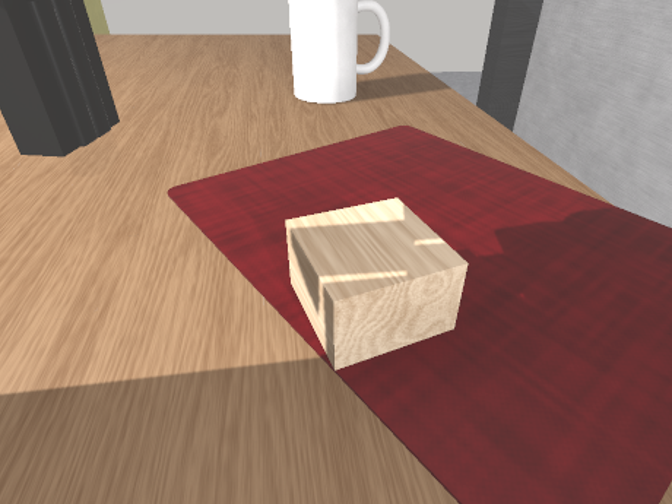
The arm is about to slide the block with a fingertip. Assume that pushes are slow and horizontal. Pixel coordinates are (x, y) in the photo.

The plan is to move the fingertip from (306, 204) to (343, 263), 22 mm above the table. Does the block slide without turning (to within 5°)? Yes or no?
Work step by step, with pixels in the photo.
In the photo, it goes mostly down.
The center of mass is at (369, 274). Projected to the push's height, it's at (369, 264).
The push's line passes left of the center of mass.
Pushing down, left of the center of mass, turns it counterclockwise.
Answer: No
